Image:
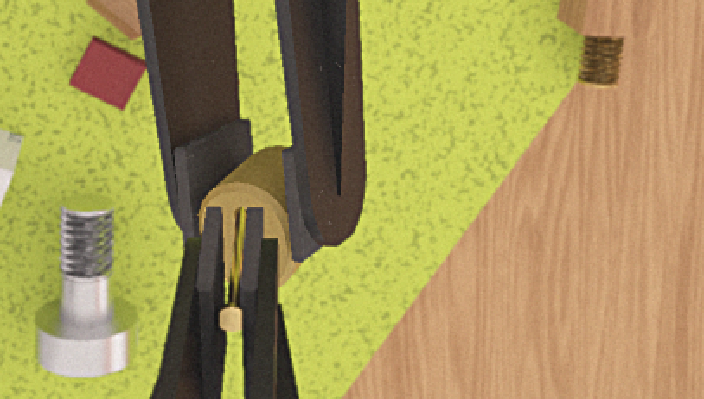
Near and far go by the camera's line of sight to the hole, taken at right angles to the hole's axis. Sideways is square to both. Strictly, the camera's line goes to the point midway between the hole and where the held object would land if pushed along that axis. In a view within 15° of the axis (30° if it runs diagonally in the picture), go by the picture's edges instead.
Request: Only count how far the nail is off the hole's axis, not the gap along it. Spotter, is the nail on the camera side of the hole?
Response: Yes

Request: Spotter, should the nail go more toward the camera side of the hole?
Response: No

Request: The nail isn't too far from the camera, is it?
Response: No, it isn't.

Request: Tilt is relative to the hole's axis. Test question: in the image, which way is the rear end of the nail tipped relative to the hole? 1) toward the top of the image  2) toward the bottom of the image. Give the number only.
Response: 2

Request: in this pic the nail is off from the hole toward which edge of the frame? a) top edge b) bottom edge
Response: a

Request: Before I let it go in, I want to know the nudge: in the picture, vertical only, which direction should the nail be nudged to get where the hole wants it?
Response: Down

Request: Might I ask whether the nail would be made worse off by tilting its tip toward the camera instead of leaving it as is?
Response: No

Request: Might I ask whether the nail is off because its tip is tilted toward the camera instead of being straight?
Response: No
